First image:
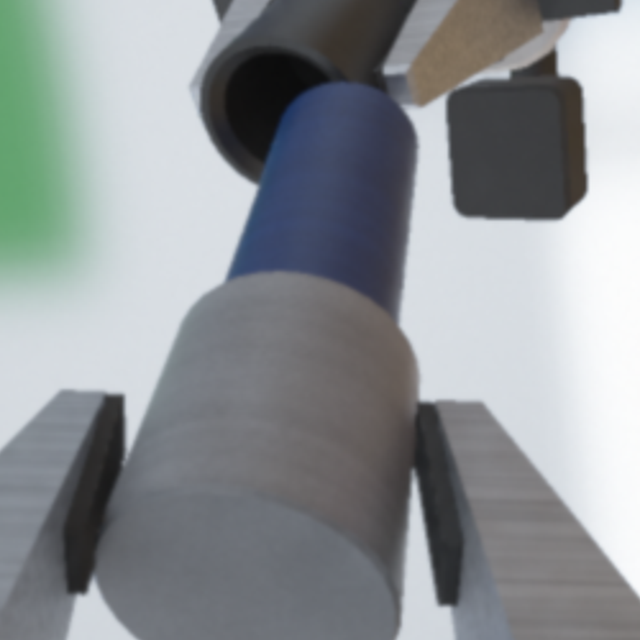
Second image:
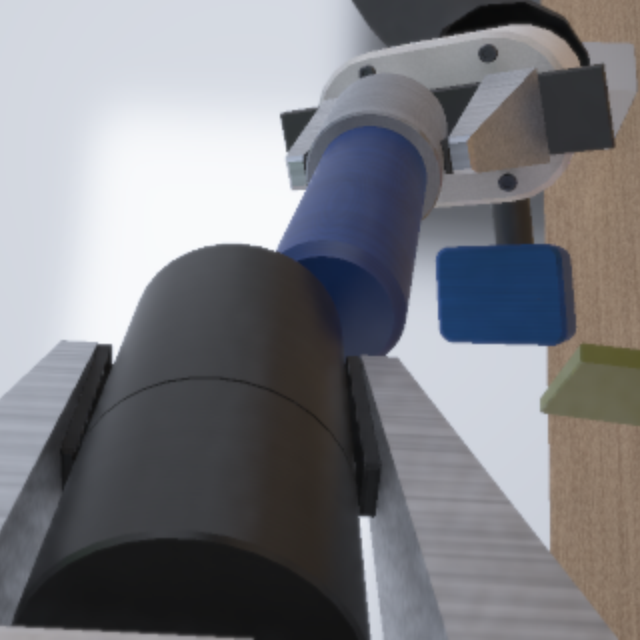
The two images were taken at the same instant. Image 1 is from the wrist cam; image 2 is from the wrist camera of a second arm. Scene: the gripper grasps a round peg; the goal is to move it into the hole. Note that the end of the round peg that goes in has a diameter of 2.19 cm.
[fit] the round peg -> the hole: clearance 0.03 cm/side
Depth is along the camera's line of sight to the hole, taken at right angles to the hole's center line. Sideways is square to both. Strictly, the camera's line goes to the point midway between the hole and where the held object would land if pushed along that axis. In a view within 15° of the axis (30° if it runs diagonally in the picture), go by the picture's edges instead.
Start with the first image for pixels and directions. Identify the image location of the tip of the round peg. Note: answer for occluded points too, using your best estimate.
(349, 140)
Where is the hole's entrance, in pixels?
(280, 119)
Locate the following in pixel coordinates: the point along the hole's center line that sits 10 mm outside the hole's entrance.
(256, 149)
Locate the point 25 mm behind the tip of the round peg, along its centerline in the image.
(327, 234)
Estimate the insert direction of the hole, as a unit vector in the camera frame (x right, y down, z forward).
[0.38, -0.47, 0.79]
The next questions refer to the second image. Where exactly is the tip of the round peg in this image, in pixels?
(329, 312)
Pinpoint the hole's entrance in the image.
(236, 338)
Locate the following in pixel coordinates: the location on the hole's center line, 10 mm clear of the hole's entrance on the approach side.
(241, 302)
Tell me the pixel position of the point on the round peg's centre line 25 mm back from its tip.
(353, 234)
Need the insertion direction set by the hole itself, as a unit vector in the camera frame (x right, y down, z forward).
[-0.06, 0.31, -0.95]
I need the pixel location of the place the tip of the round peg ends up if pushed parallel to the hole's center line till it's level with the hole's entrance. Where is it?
(330, 328)
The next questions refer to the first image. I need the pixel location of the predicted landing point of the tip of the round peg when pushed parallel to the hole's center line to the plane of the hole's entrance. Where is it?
(357, 127)
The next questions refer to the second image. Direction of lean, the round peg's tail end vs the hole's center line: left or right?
Right
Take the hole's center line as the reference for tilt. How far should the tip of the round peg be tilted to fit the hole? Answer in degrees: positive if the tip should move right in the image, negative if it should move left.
+12°
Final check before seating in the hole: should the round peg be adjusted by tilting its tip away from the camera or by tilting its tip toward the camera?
It should be adjusted by tilting its tip 3° toward the camera.
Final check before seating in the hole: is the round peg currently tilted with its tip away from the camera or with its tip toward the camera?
It is tilted with its tip 3° away from the camera.
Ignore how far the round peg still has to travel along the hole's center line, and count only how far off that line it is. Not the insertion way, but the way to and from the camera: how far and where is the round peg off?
2.4 mm too close to the camera
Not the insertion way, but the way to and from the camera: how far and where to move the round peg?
2.4 mm farther from the camera
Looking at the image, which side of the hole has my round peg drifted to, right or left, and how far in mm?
Right, 13.1 mm
